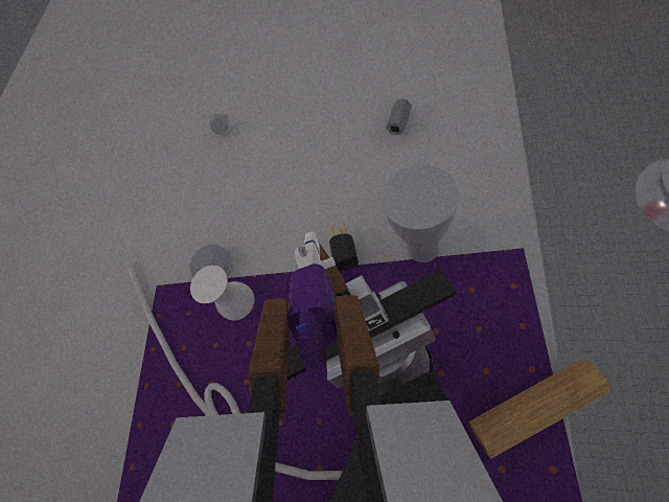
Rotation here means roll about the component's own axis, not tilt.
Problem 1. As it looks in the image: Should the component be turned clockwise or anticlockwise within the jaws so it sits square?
clockwise

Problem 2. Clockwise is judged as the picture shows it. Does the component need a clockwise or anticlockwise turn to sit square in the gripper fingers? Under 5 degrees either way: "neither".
clockwise

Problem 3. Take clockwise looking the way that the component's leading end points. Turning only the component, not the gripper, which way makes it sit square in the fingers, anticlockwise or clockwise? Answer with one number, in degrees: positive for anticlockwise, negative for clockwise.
-20

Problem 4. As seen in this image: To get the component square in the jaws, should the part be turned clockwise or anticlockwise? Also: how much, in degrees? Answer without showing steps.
clockwise, 20 degrees
